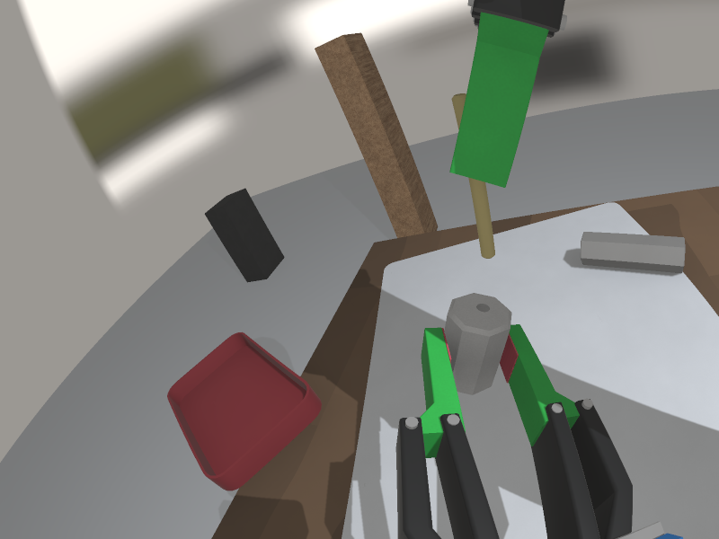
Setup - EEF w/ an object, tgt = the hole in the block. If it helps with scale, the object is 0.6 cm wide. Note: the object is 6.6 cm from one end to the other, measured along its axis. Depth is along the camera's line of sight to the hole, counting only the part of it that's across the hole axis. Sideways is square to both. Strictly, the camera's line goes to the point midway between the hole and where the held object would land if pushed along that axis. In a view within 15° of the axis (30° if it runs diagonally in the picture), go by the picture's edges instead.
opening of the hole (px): (483, 307)
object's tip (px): (488, 256)
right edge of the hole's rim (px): (489, 309)
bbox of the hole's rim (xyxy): [476, 303, 489, 311]
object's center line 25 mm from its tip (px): (480, 201)
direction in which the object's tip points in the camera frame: [0.30, 0.80, 0.53]
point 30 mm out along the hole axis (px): (495, 249)
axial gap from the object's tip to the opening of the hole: 27.7 mm
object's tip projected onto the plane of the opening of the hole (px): (477, 309)

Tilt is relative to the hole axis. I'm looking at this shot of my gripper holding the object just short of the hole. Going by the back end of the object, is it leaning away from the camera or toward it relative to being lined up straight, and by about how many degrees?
Toward the camera, 8°

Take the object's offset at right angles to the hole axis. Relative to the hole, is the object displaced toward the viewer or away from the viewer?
Toward the viewer

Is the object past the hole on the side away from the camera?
No
